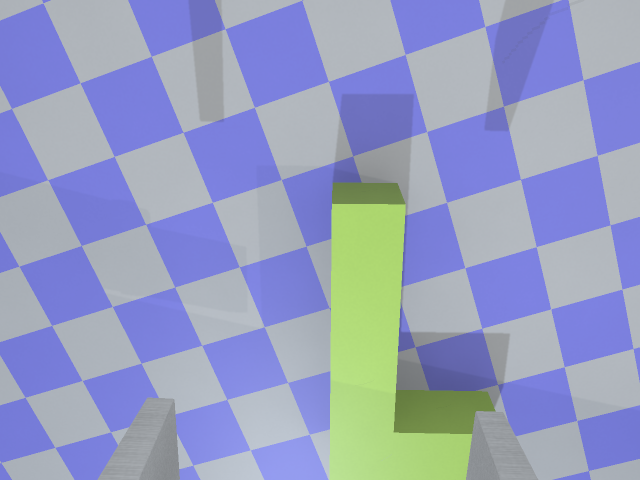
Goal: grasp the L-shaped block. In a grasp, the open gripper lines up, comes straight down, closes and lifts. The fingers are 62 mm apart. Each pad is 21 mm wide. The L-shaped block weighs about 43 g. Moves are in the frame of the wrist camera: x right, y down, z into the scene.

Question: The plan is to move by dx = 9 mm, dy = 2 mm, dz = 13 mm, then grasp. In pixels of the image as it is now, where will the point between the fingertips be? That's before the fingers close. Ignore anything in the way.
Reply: [362, 433]

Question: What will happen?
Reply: The fingers miss it, and close on air.

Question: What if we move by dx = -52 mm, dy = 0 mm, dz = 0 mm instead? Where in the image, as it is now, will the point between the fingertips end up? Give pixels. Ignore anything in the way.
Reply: [78, 446]

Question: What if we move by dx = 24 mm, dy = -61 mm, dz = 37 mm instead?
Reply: [410, 178]

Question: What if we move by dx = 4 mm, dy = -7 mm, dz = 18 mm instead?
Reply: [339, 390]
